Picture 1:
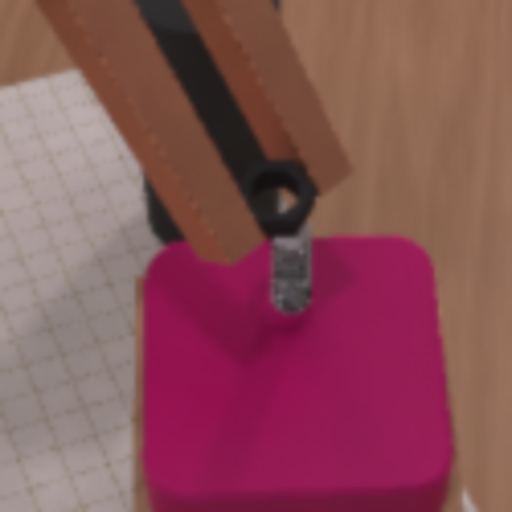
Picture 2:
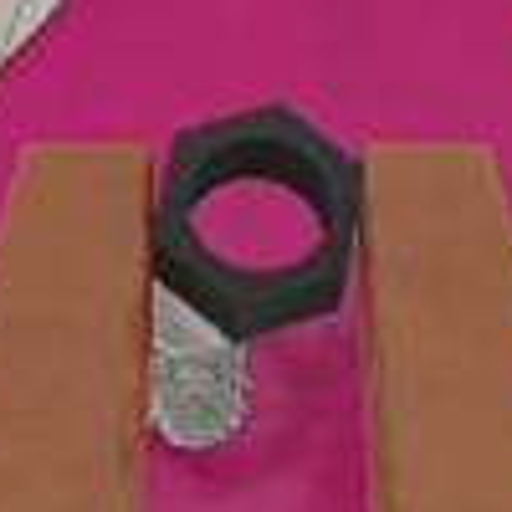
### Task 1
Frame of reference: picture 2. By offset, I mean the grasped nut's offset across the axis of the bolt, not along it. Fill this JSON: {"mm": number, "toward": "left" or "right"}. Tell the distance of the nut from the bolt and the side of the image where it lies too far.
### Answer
{"mm": 3.3, "toward": "right"}
